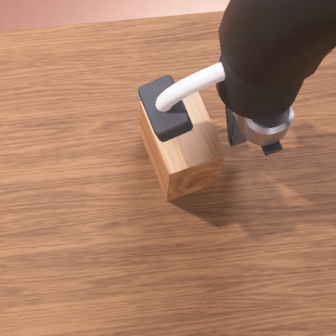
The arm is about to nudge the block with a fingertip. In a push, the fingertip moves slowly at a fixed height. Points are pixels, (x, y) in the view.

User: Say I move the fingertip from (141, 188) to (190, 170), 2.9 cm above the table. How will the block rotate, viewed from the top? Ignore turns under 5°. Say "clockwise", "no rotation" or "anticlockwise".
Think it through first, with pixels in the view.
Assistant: In the view, it goes mostly right.
The center of mass is at (180, 144). Projected to the push's height, it's at (179, 149).
The push's line passes below the center of mass.
Pushing right, below the center of mass, turns it counterclockwise.
Answer: anticlockwise
